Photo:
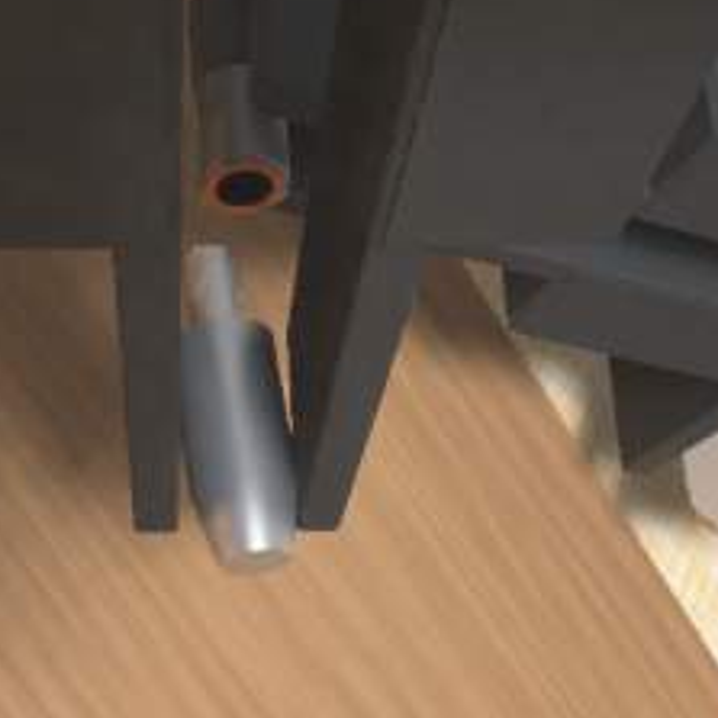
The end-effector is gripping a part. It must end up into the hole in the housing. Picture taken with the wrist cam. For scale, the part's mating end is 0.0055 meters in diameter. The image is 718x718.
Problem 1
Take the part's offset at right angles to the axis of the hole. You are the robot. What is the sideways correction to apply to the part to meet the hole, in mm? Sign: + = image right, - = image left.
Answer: +4.4 mm

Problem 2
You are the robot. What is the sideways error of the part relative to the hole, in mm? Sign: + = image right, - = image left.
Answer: -4.4 mm

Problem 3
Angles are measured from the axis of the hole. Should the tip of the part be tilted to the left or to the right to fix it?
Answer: The tip should be tilted to the right.

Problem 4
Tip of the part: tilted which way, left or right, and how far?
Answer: 5° to the left
